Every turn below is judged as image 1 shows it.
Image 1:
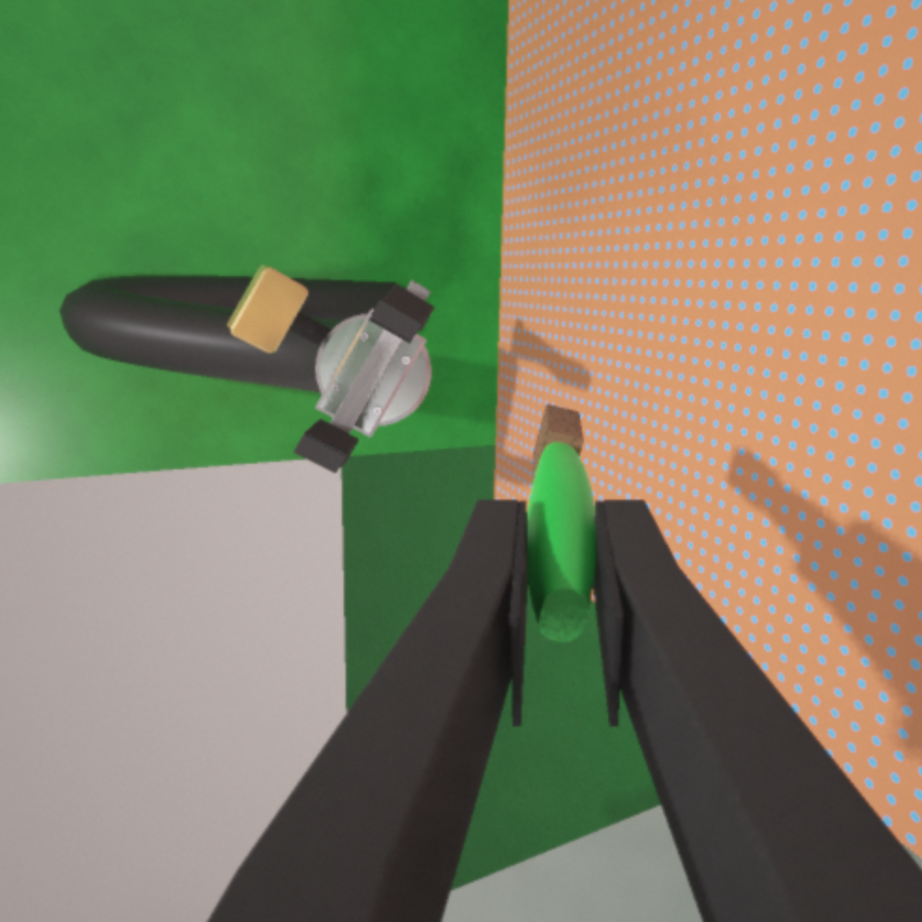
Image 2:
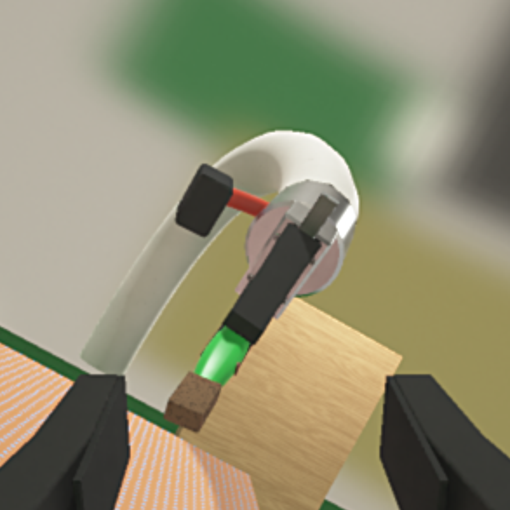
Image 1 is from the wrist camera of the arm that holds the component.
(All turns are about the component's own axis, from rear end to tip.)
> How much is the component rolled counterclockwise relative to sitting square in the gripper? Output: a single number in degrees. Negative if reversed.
-14.5
